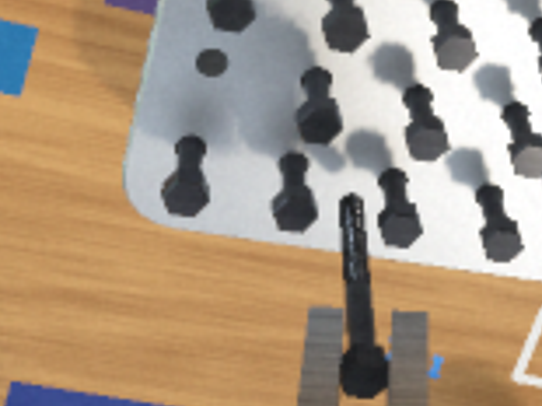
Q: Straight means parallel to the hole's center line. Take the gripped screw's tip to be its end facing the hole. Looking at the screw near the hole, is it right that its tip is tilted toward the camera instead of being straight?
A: Yes
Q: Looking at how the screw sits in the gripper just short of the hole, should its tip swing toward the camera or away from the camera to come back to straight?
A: Its tip should swing 2° away from the camera.
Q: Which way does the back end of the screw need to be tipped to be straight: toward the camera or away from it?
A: The back end needs to be tipped toward the camera.
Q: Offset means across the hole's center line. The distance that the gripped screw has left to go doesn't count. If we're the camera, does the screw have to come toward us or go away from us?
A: toward us
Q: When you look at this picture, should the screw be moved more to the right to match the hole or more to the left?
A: left
